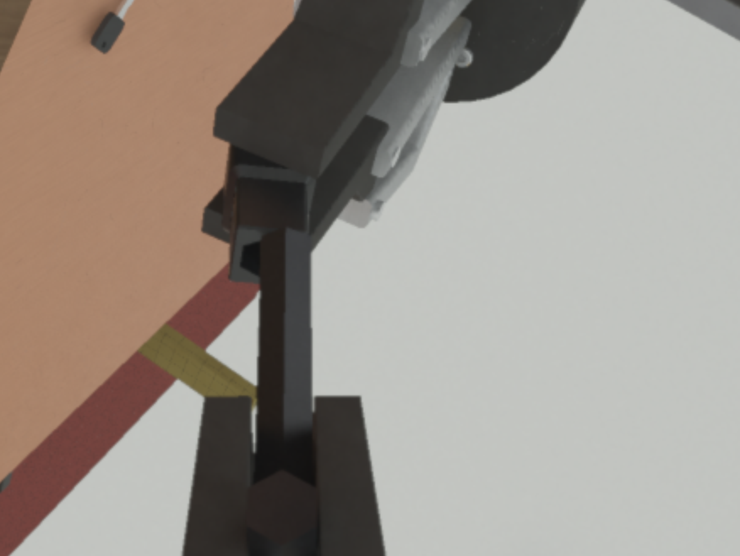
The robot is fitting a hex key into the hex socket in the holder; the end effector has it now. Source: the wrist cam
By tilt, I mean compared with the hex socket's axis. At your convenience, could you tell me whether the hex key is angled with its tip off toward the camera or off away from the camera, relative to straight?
Toward
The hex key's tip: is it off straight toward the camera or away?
Toward, by 7°.
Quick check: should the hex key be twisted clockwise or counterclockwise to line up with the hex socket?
clockwise
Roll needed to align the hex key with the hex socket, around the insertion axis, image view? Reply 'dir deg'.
cw 8
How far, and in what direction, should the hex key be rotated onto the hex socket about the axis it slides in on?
8 degrees clockwise
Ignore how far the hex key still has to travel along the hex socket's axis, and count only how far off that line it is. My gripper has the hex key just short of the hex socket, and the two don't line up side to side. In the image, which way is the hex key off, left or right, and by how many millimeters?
Right, 3 mm
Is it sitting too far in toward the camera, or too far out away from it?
Too far in toward the camera
